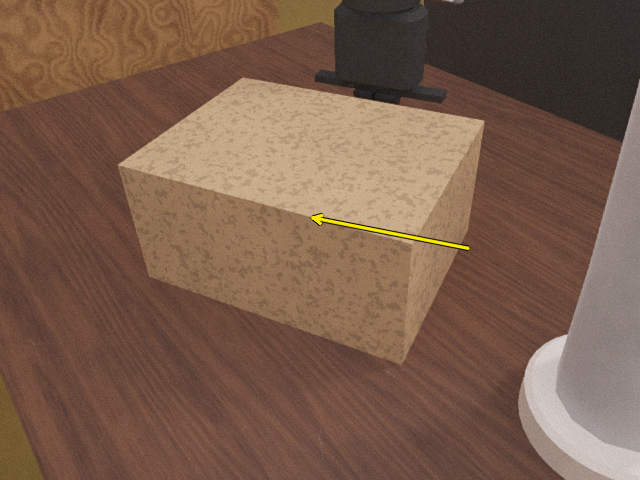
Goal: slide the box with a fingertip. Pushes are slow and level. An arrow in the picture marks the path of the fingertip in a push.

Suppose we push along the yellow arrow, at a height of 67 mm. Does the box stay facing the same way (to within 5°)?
No
